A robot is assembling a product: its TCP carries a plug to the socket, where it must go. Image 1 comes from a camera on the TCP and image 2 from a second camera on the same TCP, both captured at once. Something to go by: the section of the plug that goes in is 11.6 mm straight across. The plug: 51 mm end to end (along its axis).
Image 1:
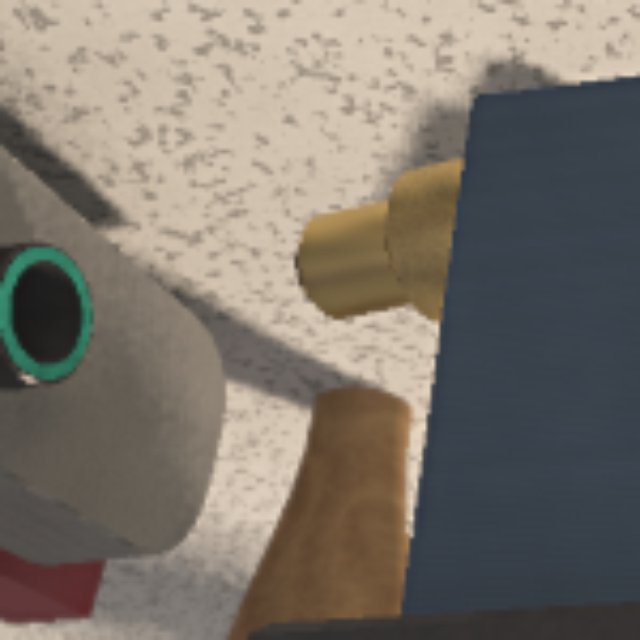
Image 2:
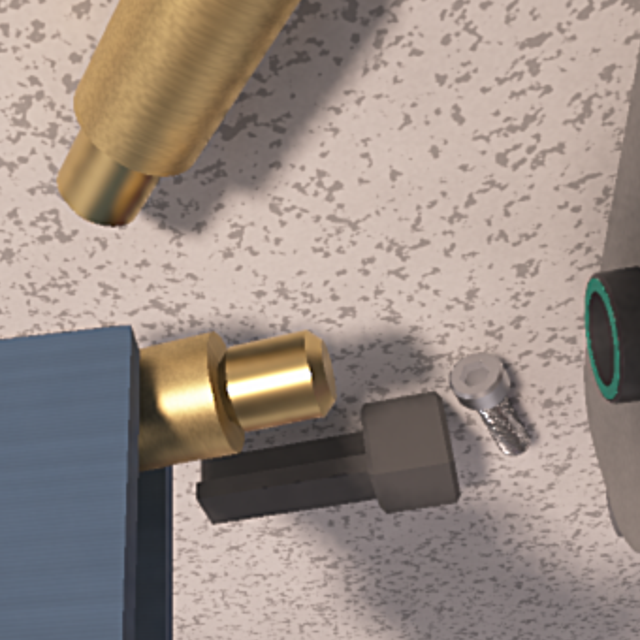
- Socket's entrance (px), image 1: [47, 312]
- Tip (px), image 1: [318, 269]
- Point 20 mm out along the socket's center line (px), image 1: [206, 291]
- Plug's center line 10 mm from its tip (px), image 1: [397, 252]
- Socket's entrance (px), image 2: [601, 338]
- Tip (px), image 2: [329, 370]
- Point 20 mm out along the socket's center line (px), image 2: [434, 361]
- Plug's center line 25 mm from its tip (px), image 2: [150, 408]
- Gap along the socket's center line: 33.3 mm
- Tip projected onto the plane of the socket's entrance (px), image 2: [599, 332]
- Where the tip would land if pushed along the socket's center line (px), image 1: [49, 305]

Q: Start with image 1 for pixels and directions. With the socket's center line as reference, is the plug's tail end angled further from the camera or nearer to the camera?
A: Nearer

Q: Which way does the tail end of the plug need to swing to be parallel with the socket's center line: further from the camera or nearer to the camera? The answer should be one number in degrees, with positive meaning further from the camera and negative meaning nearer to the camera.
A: 6

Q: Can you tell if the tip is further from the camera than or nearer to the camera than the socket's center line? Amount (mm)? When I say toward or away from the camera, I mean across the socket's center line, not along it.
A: Further, 0.6 mm

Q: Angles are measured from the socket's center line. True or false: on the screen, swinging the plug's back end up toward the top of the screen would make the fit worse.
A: True

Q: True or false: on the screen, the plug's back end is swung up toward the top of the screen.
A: True
